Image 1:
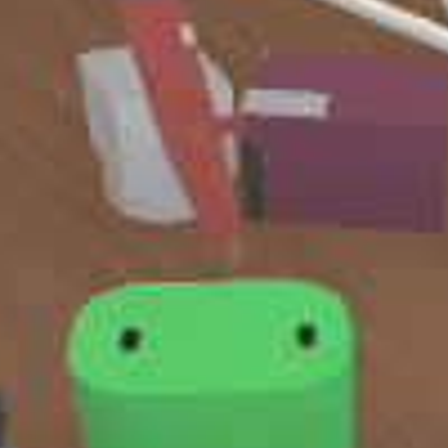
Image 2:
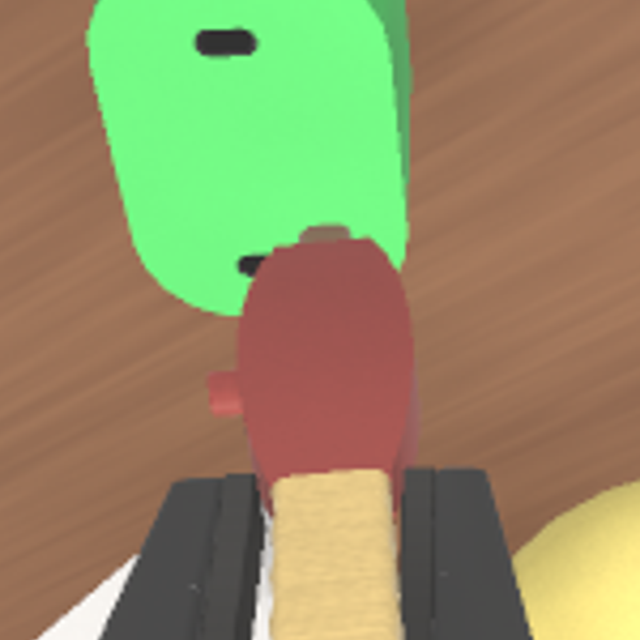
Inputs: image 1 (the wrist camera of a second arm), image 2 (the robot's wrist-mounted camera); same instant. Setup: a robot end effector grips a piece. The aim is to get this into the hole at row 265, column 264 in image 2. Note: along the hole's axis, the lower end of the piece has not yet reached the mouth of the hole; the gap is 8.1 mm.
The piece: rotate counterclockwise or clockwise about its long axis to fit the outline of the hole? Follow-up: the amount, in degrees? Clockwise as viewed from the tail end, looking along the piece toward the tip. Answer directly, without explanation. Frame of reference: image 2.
1 degree clockwise
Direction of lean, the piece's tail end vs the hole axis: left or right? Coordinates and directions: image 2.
Right
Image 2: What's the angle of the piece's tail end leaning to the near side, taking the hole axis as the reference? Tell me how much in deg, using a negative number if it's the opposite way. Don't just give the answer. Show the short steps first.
If it were straight, the piece would be seen about 38° from end-on
It's seen about 24° from end-on
Its tail end leans 38 - 24 = 14° to the near side, so its tip points to the far side
Final answer: 14
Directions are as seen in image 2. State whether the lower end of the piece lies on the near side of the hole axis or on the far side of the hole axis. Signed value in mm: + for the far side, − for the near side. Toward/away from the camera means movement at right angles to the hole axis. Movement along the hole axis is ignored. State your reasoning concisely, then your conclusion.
Image 2: tip at [325, 232], hole at [264, 265]
Image 1: tip at [236, 263], hole at [306, 335]
Let g be the gap along the axis, d the offset away from image 2's camera, and s the offset to the right in image 2
s ≈ 5.7 mm
In image 2 it looks -4.0 mm out along the axis: 0.63 g + 0.78 d - 0.02 s = -4.0
In image 1 it looks 11.2 mm out along the axis: 0.8 g - 0.11 d + 0.59 s = 11.2
Solving: g = 8.2 mm, d = -11.6 mm
Final answer: -11.6
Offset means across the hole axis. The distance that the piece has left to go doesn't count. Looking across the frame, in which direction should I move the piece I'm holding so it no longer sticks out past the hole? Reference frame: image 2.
To the left.
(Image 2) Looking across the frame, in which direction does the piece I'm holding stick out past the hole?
To the right.
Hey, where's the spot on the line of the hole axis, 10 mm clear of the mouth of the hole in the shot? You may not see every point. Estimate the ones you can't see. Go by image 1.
[304, 281]
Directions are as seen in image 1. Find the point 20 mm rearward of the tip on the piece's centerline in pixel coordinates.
[195, 142]
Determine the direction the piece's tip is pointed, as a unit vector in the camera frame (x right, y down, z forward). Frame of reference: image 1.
[0.19, 0.77, 0.60]
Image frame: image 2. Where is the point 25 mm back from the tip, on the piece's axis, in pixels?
[328, 351]
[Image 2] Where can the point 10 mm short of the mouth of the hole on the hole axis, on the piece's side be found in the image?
[257, 327]
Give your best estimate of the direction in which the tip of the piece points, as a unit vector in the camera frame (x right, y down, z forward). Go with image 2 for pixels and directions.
[-0.12, -0.57, 0.81]
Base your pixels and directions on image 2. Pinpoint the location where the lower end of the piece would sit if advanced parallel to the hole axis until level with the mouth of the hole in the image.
[328, 182]
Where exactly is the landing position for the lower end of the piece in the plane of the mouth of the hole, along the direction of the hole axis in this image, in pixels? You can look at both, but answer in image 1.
[239, 307]
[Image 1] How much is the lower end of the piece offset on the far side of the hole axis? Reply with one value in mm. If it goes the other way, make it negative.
8.2
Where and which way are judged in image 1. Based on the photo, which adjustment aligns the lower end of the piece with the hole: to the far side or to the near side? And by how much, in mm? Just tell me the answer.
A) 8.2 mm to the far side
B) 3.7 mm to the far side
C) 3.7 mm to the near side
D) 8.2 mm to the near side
D
